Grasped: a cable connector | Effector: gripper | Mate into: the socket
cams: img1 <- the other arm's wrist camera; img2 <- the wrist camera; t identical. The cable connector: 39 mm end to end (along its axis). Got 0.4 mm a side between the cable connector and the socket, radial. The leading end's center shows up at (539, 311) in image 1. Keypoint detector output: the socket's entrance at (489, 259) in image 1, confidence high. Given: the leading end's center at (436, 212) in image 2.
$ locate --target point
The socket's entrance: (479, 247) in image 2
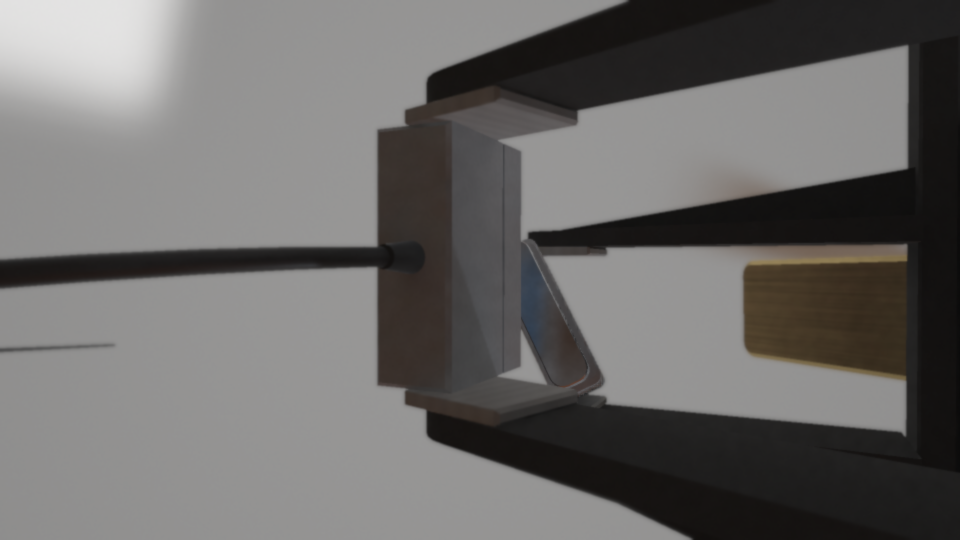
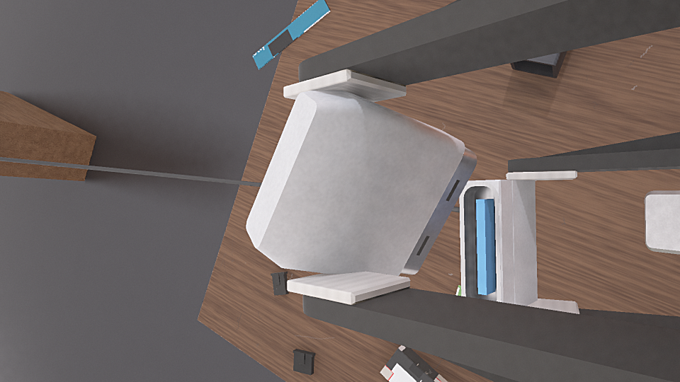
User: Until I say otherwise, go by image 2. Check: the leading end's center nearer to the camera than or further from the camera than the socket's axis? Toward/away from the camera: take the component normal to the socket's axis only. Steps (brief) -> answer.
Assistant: Image 2: leading end at (436, 212), socket at (479, 247)
Image 1: leading end at (539, 311), socket at (489, 259)
Let g be the gap along the axis, d the offset away from image 2's camera, and s the offset downward in image 2
s ≈ -9.6 mm
In image 2 it looks 6.9 mm out along the axis: 0.45 g + 0.89 d + 0.08 s = 6.9
In image 1 it looks 9.8 mm out along the axis: 0.42 g - 0.89 d + 0.14 s = 9.8
Solving: g = 21.6 mm, d = -2.3 mm
Final answer: nearer
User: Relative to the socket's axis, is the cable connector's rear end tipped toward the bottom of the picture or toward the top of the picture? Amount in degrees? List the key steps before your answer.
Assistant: Leading end at (436, 212)
30 mm back along its center line: (321, 182)
If it were straight, that would be at (342, 220)
The difference has a component of 43.2 px toward the top of the picture
At about 5.63 px/mm, that's 43.2 / 5.63 = 7.7 mm
Its rear end leans asin(7.7 / 30) = 15° that way, so its leading end points toward the bottom of the picture
Final answer: up, 15°
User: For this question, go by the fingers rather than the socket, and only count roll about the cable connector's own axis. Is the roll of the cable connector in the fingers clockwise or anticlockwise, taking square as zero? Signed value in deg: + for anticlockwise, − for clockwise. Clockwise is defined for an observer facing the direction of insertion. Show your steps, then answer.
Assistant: Across its leading end, its midline runs from (405, 269) to (469, 149)
Square in the fingers, that would run from (426, 282) to (445, 145)
So it's rolled about 28° clockwise
Final answer: -28
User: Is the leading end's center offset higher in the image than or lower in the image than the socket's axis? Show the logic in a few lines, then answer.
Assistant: Leading end at (436, 212), socket at (479, 247)
Gap along the axis ≈ 21.5 mm
Pushed straight in, it lands at (481, 208)
Its miss has a component of 38.0 px toward the top of the picture
Scale that way ≈ 3.95 px/mm
Offset = 38.0 / 3.95 = 9.6 mm
Final answer: higher
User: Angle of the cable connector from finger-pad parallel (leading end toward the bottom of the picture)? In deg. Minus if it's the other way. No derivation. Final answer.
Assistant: 13
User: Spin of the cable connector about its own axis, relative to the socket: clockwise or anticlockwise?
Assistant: clockwise
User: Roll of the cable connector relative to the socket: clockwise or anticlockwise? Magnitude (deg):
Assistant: clockwise, 29°
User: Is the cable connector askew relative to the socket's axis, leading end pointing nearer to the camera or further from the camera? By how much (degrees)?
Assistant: nearer, 10°
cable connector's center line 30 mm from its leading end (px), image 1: (555, 330)
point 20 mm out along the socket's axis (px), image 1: (533, 260)
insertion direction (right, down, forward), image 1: [-0.44, 0.01, -0.90]
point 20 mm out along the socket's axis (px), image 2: (438, 256)
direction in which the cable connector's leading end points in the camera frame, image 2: [0.82, 0.21, 0.54]
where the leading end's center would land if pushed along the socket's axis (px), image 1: (492, 319)
